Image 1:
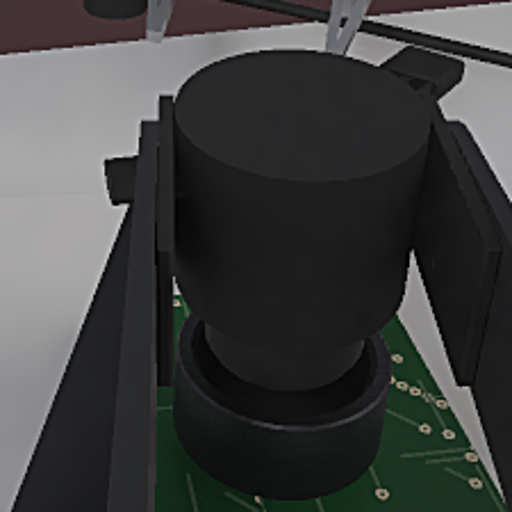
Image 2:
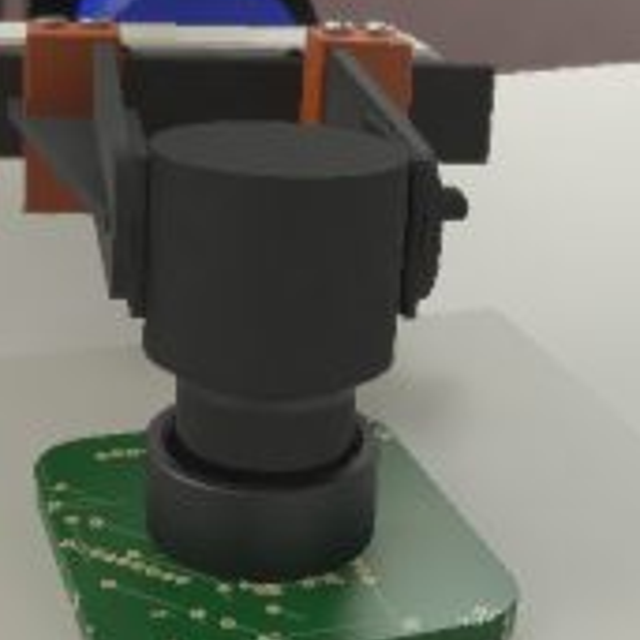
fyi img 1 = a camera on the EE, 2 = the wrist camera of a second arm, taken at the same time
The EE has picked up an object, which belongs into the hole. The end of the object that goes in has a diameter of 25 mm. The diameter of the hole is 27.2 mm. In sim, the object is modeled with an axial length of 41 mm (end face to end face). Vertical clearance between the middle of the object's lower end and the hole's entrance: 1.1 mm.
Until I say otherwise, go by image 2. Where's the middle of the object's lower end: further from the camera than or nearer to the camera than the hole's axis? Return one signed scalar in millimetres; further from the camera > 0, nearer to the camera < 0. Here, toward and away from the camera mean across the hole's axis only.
-2.2
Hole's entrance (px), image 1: (283, 348)
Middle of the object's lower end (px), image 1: (283, 333)
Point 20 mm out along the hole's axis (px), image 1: (295, 241)
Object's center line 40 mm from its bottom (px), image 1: (300, 116)
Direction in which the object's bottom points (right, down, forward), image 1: [0.00, 0.86, 0.51]
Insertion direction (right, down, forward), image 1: [-0.04, 0.89, 0.45]
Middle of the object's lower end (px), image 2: (263, 435)
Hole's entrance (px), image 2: (262, 435)
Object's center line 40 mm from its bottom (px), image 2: (278, 156)
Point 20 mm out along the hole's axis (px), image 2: (265, 305)
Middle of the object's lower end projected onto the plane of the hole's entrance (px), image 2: (263, 442)
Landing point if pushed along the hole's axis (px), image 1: (282, 339)
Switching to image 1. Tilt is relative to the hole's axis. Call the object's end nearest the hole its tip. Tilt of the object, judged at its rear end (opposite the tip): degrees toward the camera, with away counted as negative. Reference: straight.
4.3°
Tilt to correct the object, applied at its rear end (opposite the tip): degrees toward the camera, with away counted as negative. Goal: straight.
-4.3°
